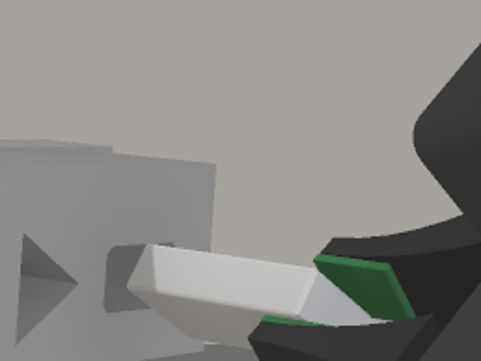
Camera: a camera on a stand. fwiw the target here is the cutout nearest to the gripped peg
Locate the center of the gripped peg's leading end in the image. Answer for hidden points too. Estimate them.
(167, 290)

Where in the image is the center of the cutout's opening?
(141, 277)

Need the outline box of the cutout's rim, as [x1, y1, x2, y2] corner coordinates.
[103, 243, 177, 314]

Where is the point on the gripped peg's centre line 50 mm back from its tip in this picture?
(309, 315)

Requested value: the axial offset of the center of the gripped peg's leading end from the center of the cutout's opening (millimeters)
13 mm

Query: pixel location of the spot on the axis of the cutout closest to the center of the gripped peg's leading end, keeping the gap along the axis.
(184, 283)

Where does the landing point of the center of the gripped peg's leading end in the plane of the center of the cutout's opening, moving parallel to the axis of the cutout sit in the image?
(124, 284)

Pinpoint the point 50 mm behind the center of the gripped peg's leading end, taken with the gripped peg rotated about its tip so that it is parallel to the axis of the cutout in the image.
(337, 315)

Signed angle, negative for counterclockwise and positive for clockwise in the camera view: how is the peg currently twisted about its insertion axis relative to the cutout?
31°

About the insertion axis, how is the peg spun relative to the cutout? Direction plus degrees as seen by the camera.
CW 31°

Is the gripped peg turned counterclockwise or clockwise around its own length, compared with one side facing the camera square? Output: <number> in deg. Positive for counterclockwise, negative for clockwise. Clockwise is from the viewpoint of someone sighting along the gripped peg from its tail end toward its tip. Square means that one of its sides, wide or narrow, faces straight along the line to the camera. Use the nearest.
-22

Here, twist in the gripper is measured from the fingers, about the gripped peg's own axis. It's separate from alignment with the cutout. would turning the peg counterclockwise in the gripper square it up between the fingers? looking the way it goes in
no

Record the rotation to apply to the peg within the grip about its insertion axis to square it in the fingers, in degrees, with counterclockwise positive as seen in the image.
-19°

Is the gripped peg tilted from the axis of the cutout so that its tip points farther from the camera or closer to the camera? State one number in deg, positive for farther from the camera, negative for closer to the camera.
13

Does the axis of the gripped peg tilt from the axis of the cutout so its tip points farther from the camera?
Yes

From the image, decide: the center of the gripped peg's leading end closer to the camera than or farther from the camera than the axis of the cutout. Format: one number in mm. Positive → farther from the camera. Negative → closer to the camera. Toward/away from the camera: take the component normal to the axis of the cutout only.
-7

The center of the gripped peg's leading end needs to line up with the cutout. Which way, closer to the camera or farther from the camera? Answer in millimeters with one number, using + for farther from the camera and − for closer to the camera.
7
